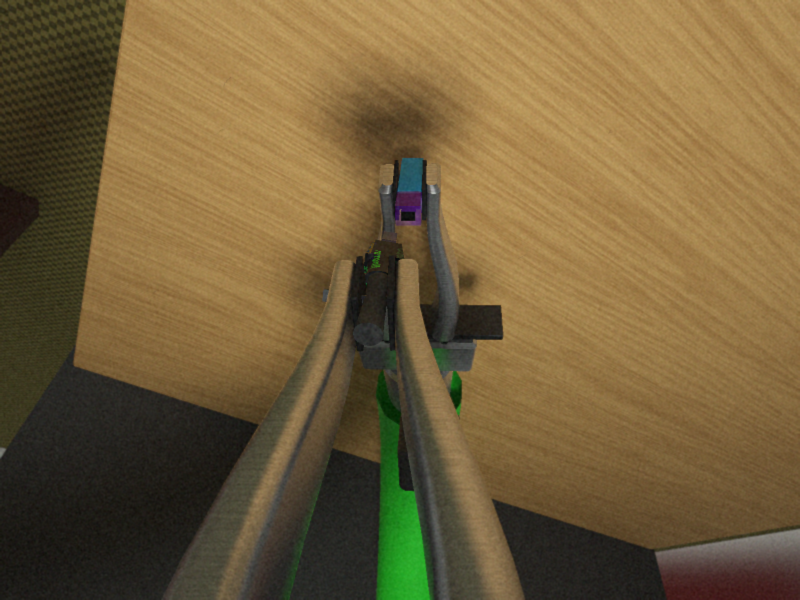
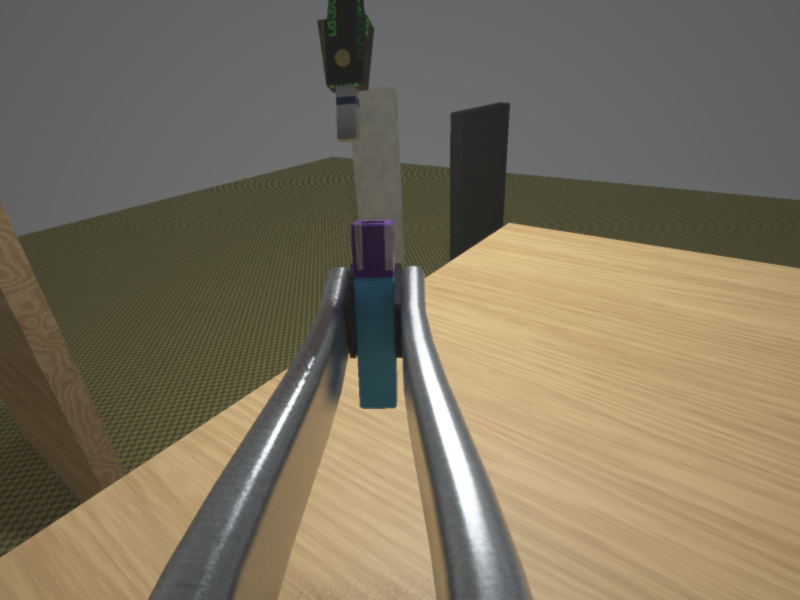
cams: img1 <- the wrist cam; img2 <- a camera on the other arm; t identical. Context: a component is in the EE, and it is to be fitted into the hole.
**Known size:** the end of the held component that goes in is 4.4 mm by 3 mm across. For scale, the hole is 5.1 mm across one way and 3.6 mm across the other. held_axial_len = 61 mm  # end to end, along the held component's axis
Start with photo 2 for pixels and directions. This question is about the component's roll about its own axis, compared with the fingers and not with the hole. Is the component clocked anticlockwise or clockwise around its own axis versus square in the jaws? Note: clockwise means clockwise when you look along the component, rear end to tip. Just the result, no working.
clockwise

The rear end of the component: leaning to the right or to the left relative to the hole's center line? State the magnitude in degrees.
right, 1 degree

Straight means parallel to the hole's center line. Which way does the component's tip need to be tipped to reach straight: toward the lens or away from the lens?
Away from the lens, by 10°.

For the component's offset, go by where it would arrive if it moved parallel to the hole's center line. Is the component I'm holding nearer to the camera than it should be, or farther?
It's farther than it should be.

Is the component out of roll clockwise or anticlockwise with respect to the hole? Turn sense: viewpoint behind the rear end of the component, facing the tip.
clockwise

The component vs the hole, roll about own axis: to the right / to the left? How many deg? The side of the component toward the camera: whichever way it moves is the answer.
left, 10 degrees
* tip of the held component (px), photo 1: (390, 236)
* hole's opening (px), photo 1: (408, 216)
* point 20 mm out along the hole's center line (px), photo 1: (405, 245)
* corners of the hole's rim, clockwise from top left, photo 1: (401, 211), (414, 211), (415, 220), (401, 220)
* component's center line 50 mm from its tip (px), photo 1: (373, 310)
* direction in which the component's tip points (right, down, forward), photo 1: [0.06, -0.47, 0.88]
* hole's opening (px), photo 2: (372, 222)
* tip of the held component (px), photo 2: (348, 140)
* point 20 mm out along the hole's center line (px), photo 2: (369, 130)
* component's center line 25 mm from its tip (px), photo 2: (346, 22)
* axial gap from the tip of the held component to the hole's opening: 18.1 mm
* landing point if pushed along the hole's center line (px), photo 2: (352, 221)
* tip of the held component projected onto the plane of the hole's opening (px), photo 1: (394, 210)

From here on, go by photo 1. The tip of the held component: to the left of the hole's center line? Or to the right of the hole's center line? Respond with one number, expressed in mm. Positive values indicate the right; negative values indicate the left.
-5.3

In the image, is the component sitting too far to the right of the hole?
No
